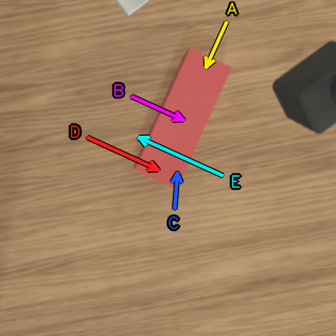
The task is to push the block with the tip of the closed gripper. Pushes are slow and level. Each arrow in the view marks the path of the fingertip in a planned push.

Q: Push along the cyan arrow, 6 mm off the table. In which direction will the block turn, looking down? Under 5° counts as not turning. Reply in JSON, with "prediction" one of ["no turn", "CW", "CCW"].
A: {"prediction": "CW"}
